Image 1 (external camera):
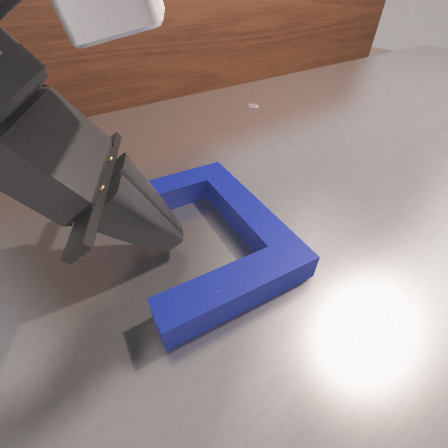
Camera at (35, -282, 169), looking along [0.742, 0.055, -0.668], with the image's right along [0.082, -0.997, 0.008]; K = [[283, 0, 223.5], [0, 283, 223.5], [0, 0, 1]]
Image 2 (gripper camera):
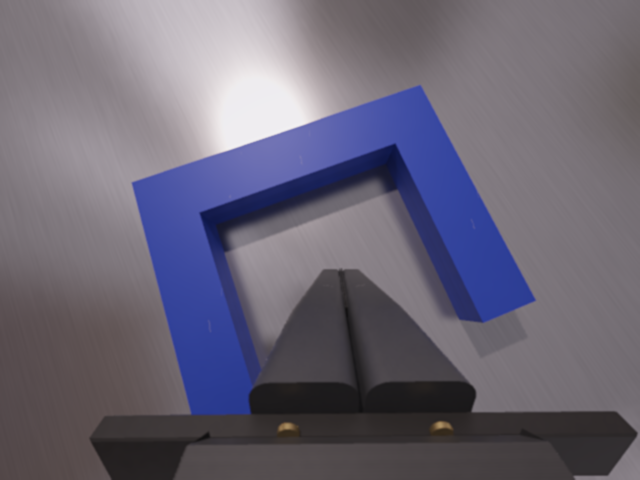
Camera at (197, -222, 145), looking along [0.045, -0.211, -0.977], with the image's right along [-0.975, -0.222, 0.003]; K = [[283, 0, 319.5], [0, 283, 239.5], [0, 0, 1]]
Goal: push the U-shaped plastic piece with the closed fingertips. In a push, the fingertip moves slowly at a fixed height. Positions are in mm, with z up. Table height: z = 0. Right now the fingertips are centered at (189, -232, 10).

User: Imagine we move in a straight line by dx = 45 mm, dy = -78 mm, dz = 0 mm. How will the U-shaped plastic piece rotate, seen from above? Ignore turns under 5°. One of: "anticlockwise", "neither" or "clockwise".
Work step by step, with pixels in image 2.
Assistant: The push goes from (340, 283) to (288, 122).
In image 2, it goes mostly up.
The center of mass is at (314, 218).
The push's line passes through the center of mass.
Pushing up, through the center of mass, slides it with almost no turn.
Answer: neither

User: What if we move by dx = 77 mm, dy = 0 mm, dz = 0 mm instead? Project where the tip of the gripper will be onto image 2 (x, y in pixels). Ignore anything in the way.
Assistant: (185, 248)

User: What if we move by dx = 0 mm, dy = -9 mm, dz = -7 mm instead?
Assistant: (342, 266)
